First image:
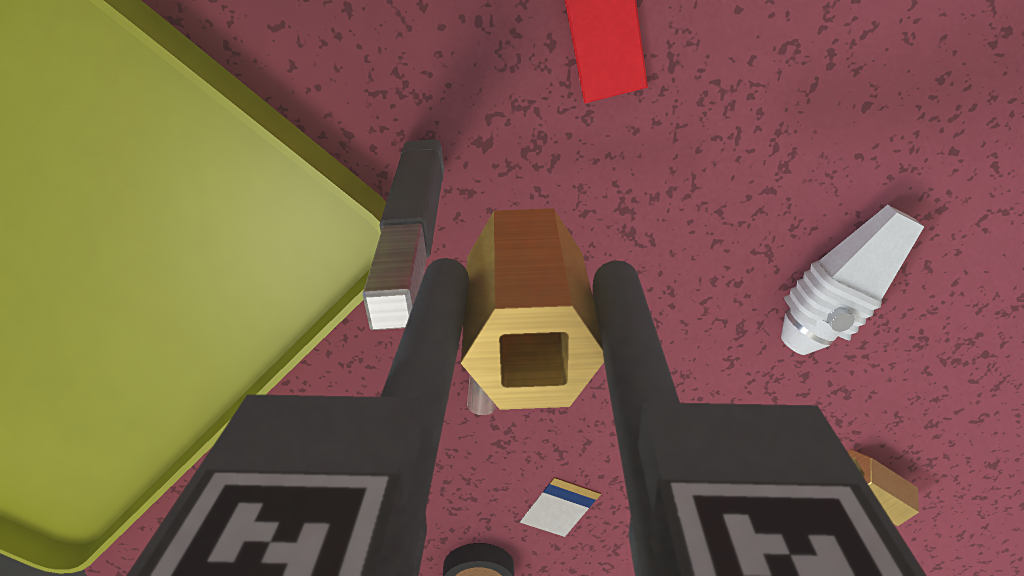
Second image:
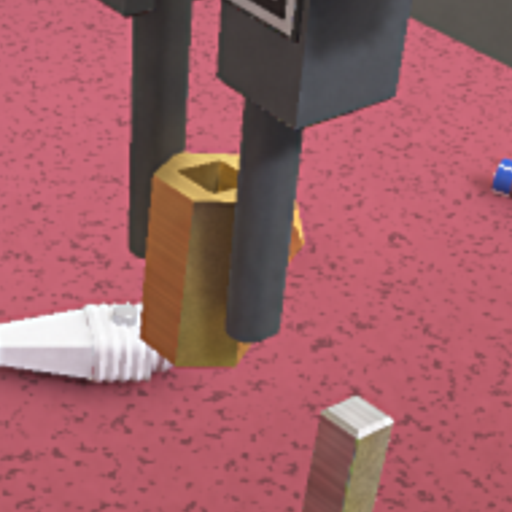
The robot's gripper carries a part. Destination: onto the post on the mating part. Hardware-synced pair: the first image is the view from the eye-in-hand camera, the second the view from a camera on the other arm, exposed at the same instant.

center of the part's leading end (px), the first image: [524, 254]
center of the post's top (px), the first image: [388, 312]
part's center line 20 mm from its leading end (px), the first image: [530, 314]
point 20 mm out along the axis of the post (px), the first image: [374, 375]
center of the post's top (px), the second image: [357, 412]
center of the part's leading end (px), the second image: [197, 340]
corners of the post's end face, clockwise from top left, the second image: [326, 408], [356, 395], [389, 416], [358, 431]
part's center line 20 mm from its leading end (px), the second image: [209, 240]
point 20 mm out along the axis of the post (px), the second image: [378, 313]
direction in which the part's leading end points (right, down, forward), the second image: [-0.10, 0.81, 0.58]
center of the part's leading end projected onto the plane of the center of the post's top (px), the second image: [194, 360]
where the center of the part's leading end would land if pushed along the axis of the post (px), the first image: [523, 243]

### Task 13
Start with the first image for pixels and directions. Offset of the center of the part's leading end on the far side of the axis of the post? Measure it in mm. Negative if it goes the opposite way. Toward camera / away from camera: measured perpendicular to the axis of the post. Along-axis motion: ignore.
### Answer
-18.6

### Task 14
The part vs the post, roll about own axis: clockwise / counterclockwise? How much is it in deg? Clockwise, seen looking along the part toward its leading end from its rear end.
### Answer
2 degrees clockwise

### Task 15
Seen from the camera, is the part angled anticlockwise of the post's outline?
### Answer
No

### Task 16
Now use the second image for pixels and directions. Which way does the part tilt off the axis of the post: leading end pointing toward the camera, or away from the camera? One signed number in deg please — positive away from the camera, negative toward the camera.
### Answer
0
